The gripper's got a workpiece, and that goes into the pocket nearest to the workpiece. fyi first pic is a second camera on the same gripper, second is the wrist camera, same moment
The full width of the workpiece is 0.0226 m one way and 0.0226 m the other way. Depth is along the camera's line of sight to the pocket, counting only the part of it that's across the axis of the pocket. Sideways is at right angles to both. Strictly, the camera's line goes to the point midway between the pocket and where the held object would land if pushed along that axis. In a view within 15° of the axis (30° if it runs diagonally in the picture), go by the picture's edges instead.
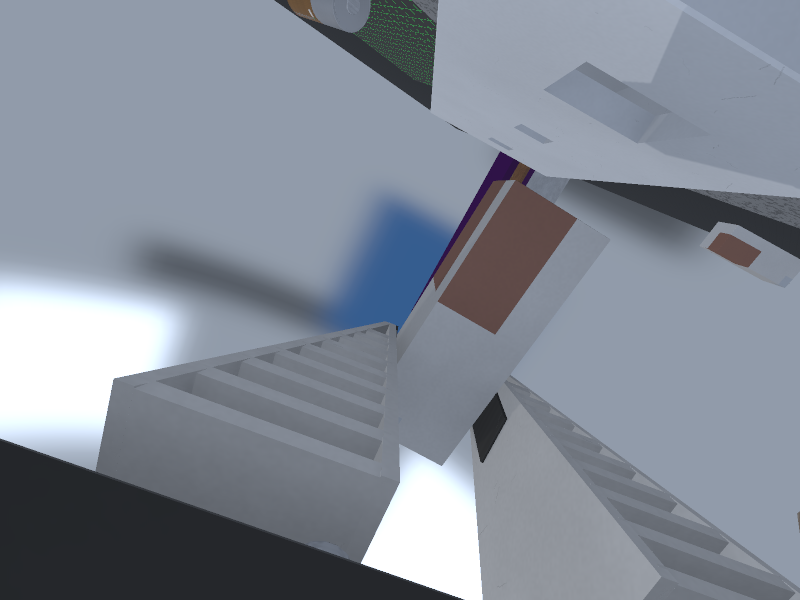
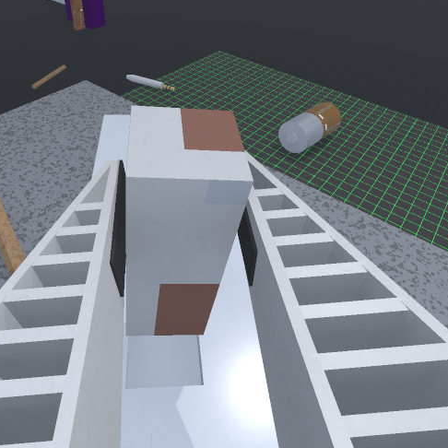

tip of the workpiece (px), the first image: [545, 206]
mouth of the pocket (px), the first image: [616, 109]
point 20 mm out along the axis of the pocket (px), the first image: [556, 204]
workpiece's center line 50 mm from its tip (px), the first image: [428, 380]
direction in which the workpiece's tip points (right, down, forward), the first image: [0.50, -0.82, -0.26]
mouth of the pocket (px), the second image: [163, 347]
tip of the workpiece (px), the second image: [164, 299]
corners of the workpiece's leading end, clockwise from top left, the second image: [129, 267], [196, 267], [203, 334], [125, 336]
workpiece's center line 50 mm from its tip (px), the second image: [179, 185]
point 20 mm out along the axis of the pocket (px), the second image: [164, 317]
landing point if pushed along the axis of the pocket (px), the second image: [163, 331]
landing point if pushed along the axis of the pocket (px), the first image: [604, 112]

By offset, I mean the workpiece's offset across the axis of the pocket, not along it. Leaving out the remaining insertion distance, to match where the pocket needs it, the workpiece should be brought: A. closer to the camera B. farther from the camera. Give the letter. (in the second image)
A

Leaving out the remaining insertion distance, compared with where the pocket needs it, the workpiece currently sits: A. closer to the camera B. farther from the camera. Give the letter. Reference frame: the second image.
B

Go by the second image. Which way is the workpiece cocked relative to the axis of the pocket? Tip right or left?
left

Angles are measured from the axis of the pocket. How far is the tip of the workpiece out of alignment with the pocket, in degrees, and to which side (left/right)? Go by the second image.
3 degrees, left

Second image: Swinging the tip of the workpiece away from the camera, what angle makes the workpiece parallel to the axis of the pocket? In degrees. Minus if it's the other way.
-3

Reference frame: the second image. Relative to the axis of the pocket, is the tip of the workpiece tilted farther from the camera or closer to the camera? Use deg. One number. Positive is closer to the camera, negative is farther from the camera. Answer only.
-3

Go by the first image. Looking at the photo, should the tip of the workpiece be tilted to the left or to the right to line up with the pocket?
To the left.
